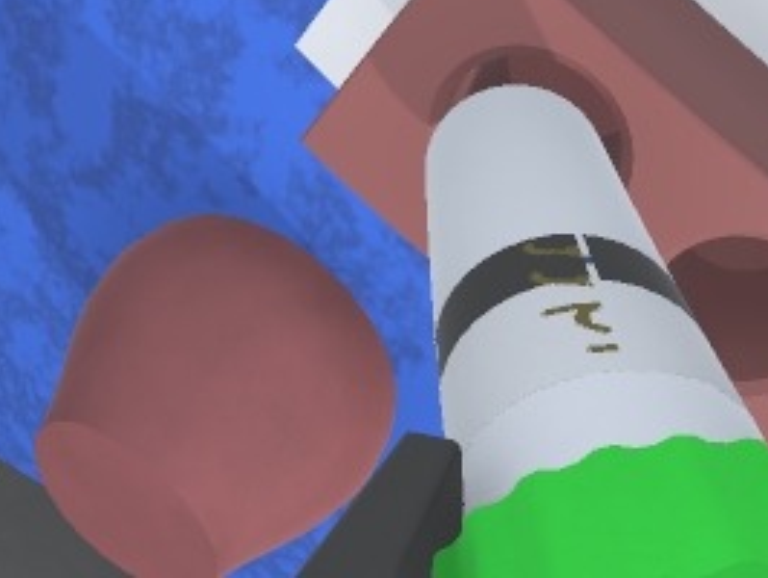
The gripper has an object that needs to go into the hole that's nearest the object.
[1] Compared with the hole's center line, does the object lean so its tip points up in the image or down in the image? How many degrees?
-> 1° up
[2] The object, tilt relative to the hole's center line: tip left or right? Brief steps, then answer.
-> Tip at (514, 167)
50 mm back along its center line: (572, 367)
If it were straight, that would be at (392, 358)
The difference has a component of 170.5 px right
At about 9.65 px/mm, that's 170.5 / 9.65 = 17.7 mm
Its tail end leans asin(17.7 / 50) = 21° that way, so its tip points left
=> left
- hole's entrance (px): (527, 147)
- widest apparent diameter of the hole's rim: 189 px
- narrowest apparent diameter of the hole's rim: 163 px
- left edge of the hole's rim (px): (440, 143)
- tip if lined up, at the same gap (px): (514, 167)
